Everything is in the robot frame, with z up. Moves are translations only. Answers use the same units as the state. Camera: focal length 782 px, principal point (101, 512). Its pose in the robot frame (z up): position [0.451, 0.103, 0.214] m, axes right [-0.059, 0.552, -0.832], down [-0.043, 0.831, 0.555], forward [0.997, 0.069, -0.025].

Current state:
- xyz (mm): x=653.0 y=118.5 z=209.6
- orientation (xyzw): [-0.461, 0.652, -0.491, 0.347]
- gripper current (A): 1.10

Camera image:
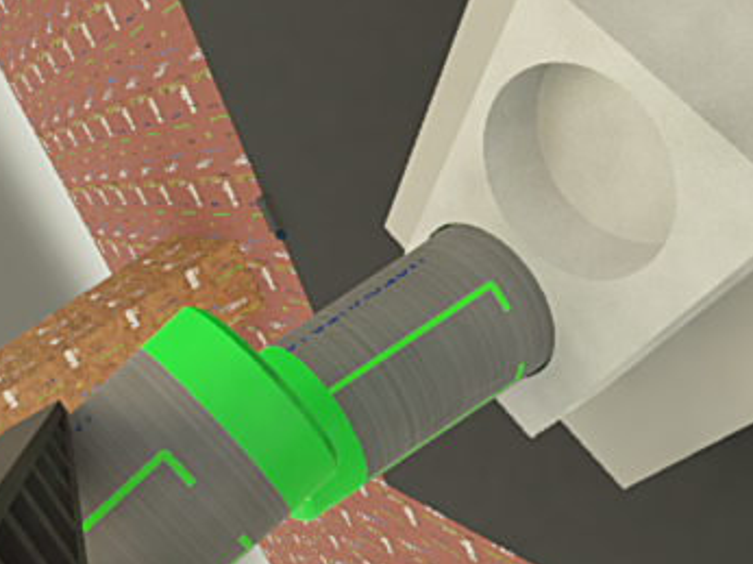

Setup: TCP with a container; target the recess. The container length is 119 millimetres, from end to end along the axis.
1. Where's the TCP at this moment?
x=653.0 y=118.5 z=209.6

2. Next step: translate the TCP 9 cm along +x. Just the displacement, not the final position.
x=90.0 y=0.0 z=0.0
